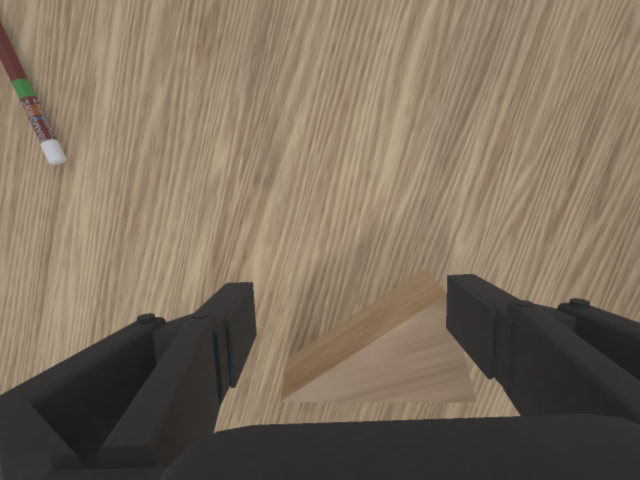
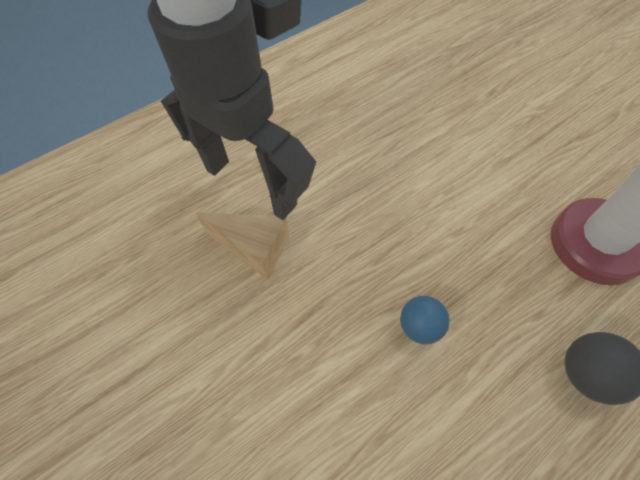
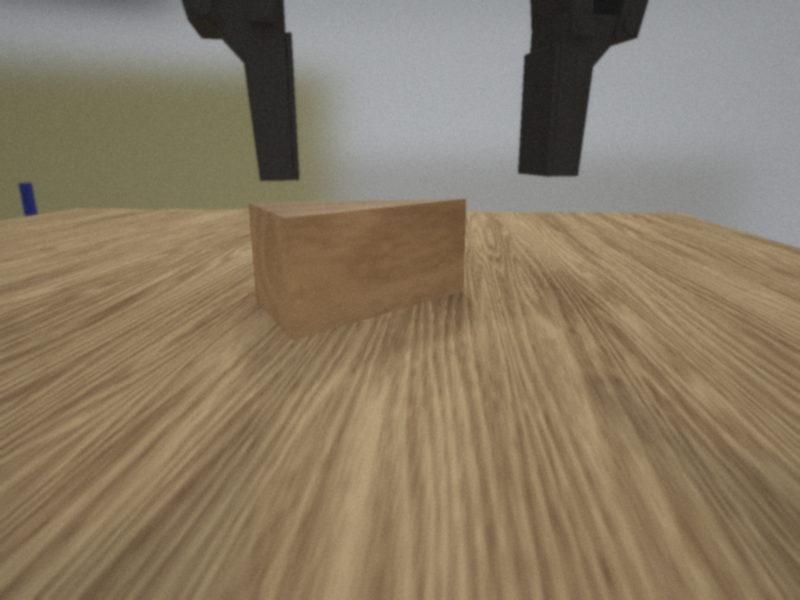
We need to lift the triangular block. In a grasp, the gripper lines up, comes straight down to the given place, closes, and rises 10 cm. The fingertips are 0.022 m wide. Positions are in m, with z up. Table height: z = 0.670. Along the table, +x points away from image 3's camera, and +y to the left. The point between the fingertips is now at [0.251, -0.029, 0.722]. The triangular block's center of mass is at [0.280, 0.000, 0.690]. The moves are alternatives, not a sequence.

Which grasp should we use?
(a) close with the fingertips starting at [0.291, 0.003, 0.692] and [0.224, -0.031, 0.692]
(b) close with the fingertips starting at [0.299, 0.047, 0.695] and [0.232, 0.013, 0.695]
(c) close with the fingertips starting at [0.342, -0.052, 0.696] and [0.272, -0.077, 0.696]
(b)

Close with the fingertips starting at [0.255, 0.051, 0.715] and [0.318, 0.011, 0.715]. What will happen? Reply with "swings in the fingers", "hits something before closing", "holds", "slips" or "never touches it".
never touches it

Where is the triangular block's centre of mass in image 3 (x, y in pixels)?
[341, 258]

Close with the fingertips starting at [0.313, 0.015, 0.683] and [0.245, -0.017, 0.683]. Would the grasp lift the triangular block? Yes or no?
Yes

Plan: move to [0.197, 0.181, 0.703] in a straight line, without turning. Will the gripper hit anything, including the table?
Yes

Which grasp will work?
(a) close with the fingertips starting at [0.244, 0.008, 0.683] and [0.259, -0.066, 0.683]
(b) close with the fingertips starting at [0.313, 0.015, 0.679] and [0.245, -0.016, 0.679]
(b)

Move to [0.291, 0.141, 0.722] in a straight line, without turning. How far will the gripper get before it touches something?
All the way
